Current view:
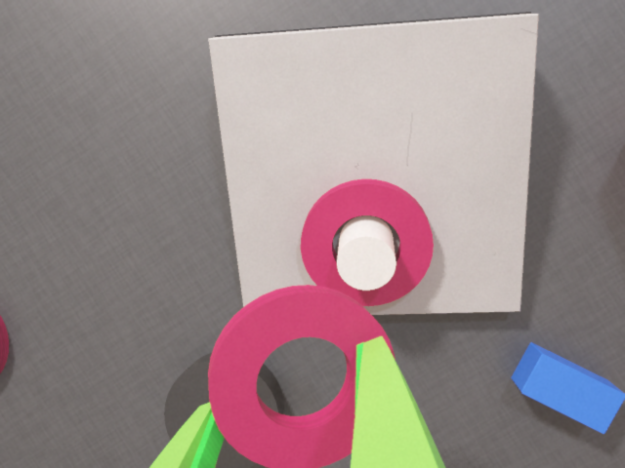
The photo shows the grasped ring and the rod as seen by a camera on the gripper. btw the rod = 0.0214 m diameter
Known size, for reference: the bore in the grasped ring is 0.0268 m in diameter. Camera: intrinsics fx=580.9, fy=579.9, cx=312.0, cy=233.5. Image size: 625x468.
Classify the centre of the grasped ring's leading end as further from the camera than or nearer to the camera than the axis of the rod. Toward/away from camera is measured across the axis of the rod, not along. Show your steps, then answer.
Leading end at (300, 372), rod at (366, 263)
Gap along the axis ≈ 56.5 mm
Pushed straight on, it lands at (316, 283)
Its miss has a component of 24.6 px further from the camera
Scale that way ≈ 2.46 px/mm
Offset = 24.6 / 2.46 = 10.0 mm
Answer: Further
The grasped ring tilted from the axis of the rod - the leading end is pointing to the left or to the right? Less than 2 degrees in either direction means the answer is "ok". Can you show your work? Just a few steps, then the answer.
Leading end at (300, 372)
10 mm back along its center line: (307, 388)
If it were straight, that would be at (296, 394)
The difference has a component of 10.0 px to the right
At about 3.76 px/mm, that's 10.0 / 3.76 = 2.7 mm
Its tail end leans asin(2.7 / 10) = 16° that way, so its leading end points to the left
Answer: Left
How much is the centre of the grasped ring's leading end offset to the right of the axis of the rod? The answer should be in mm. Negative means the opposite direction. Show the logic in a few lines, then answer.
Leading end at (300, 372), rod at (366, 263)
Gap along the axis ≈ 56.5 mm
Pushed straight on, it lands at (316, 283)
Its miss has a component of 48.0 px to the left
Scale that way ≈ 2.72 px/mm
Offset = 48.0 / 2.72 = 17.6 mm
Answer: -17.6
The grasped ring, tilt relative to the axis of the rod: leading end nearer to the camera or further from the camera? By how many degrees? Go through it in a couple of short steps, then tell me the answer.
Leading end at (300, 372)
10 mm back along its center line: (307, 388)
If it were straight, that would be at (296, 394)
The difference has a component of 6.0 px nearer to the camera
At about 3.12 px/mm, that's 6.0 / 3.12 = 1.9 mm
Its tail end leans asin(1.9 / 10) = 11° that way, so its leading end points further from the camera
Answer: 11 degrees further
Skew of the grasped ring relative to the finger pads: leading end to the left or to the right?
Left
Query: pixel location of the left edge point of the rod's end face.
(337, 261)
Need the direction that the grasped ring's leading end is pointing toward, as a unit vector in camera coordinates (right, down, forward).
[-0.20, -0.19, 0.96]
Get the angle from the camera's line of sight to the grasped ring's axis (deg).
26
